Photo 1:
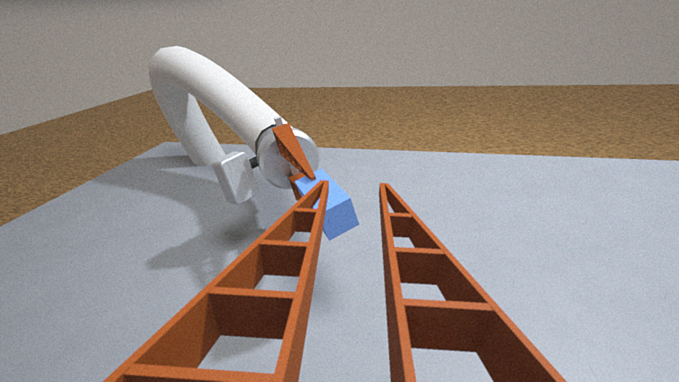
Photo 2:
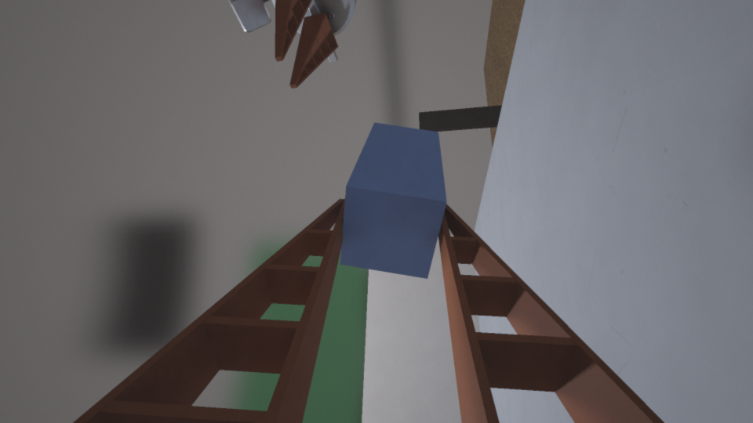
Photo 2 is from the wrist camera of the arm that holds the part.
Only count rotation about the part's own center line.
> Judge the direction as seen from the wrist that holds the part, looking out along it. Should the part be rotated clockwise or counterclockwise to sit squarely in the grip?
Counterclockwise
